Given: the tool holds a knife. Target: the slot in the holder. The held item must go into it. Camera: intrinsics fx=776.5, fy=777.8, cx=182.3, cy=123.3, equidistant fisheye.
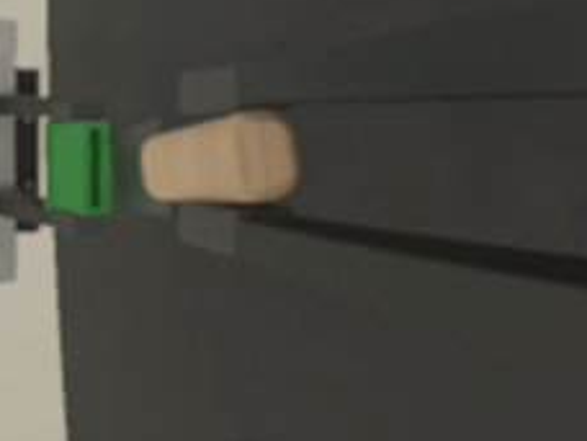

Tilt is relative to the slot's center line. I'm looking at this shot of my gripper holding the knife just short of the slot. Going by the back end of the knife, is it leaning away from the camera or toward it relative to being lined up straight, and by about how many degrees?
Toward the camera, 9°
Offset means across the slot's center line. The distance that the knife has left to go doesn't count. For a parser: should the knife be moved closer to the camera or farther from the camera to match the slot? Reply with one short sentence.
It should be moved closer to the camera.
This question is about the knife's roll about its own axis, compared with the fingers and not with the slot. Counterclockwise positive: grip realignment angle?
-7°
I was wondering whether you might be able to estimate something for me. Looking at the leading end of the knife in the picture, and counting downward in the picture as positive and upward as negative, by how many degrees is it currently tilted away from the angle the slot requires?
+3°
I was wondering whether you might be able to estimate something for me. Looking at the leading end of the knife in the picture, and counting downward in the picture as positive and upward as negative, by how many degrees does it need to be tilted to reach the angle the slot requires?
-3°
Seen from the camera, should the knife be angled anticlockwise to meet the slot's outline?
No
